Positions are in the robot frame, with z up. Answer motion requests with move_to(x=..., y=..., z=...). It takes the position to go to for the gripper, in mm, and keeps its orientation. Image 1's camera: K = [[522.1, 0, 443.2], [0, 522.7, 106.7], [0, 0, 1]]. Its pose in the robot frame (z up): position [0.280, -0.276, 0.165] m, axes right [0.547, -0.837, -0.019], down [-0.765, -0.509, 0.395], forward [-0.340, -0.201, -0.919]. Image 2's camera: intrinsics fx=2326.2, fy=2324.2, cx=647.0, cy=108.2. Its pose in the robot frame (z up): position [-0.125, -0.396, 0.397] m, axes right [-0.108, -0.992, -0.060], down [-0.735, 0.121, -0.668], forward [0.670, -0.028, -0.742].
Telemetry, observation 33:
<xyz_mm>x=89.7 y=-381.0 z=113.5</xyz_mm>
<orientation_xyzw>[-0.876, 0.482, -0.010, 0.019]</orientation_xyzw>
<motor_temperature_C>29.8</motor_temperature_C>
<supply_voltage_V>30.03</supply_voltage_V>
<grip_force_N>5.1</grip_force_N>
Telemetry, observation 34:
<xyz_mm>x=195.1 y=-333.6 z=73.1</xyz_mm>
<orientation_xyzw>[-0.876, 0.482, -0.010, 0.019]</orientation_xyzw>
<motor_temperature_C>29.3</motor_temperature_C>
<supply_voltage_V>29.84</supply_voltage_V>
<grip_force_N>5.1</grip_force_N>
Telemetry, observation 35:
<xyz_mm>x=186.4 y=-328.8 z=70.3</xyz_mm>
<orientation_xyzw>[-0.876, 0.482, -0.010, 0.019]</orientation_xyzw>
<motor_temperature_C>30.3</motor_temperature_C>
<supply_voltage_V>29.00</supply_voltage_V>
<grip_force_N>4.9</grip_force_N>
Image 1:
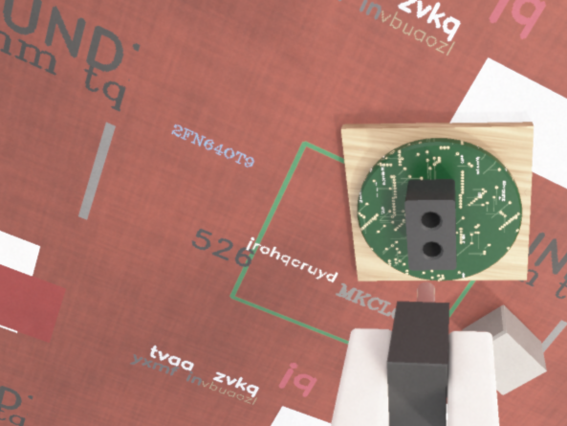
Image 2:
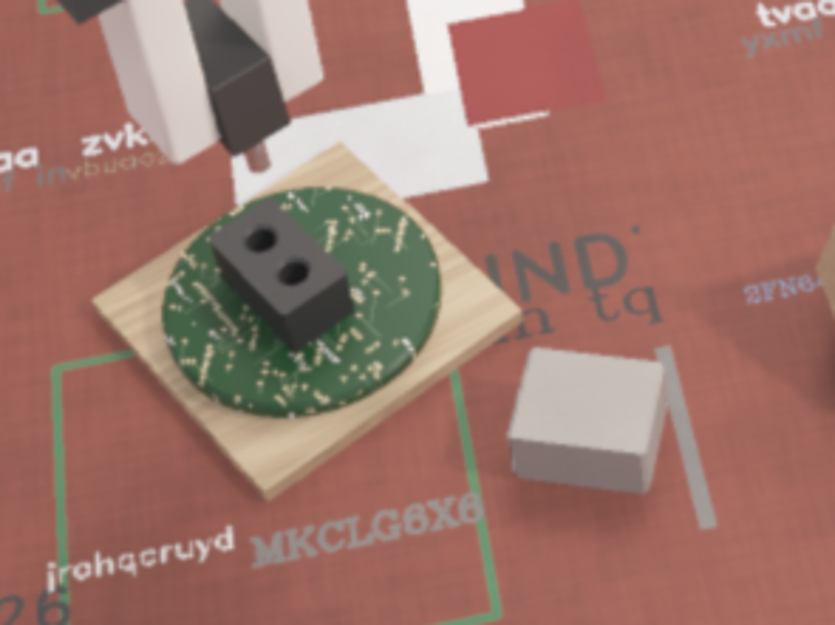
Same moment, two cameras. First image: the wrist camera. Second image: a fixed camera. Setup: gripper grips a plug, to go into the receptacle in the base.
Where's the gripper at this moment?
x=186.4 y=-328.8 z=70.3
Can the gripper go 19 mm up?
move_to(x=186.4, y=-328.8, z=89.3)
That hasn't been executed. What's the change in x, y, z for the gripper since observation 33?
x=96.7 y=52.2 z=-43.2
